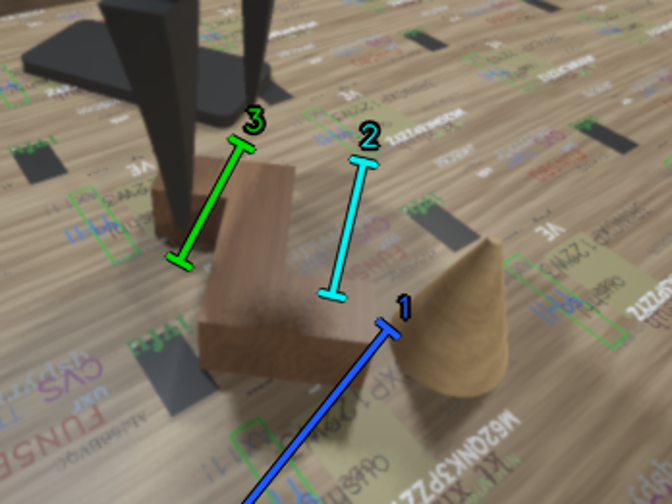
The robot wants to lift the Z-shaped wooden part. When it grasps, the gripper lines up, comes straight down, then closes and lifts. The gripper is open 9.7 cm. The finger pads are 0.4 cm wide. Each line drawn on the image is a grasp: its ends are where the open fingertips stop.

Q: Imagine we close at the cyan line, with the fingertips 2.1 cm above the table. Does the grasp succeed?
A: No
